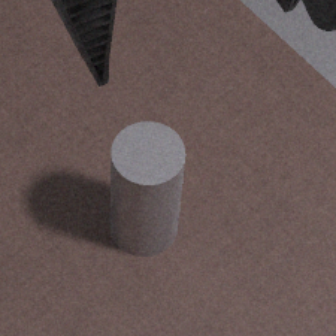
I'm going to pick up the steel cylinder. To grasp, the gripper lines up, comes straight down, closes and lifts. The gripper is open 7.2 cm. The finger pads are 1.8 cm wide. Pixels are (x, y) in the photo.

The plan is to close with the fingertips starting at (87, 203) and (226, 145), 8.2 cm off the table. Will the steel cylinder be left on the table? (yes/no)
yes
